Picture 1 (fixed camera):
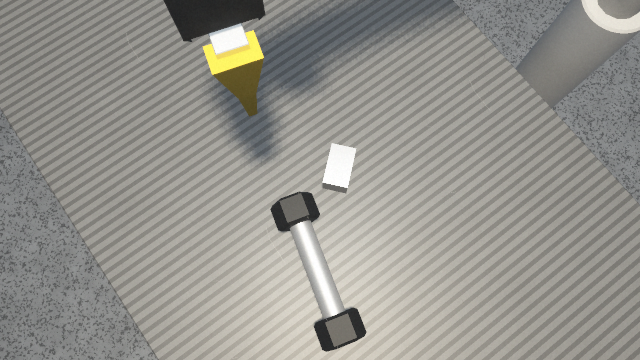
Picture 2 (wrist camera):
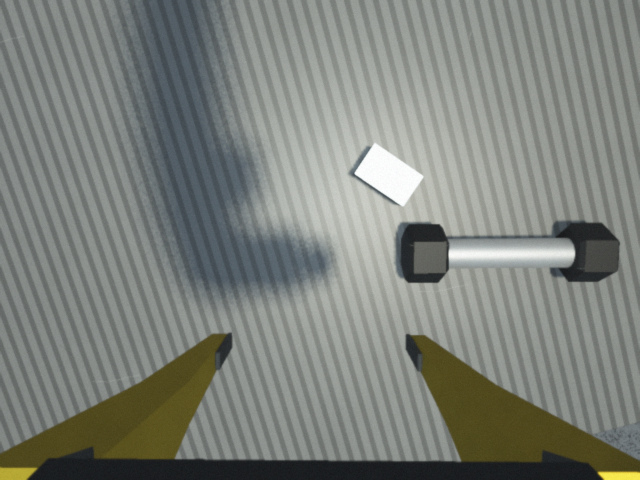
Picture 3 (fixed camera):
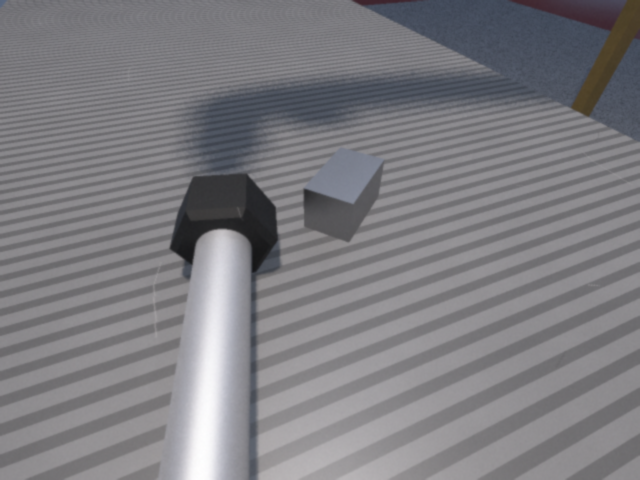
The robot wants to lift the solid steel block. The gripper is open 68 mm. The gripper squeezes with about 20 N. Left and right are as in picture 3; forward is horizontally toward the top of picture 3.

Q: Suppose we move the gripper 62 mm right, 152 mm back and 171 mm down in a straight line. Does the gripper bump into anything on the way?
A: No.
